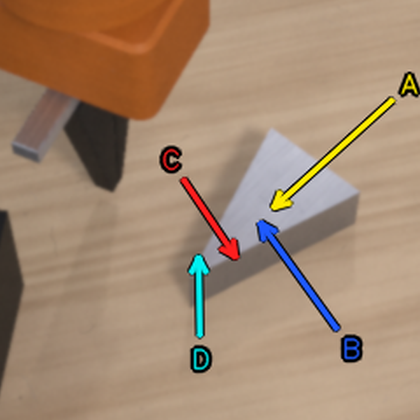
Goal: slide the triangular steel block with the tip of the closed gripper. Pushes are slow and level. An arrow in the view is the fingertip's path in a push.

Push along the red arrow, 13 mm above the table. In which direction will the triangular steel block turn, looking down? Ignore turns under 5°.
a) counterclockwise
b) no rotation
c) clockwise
a
